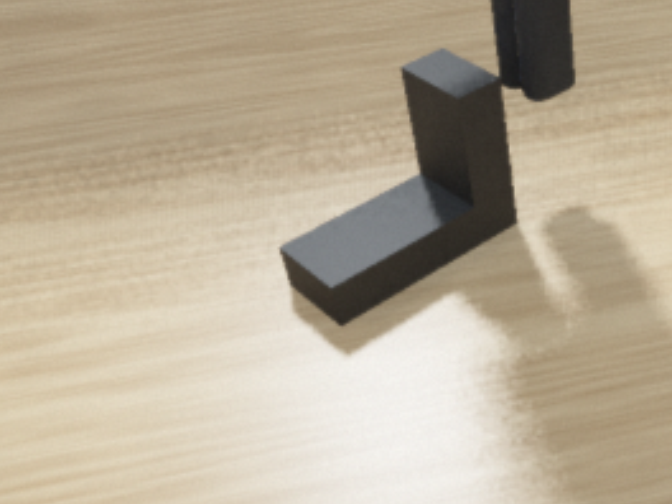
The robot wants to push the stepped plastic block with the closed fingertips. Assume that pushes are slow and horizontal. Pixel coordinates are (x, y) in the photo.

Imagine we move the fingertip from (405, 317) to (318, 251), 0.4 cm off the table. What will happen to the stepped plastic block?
It slides, and turns clockwise by about 50° (seen from above).
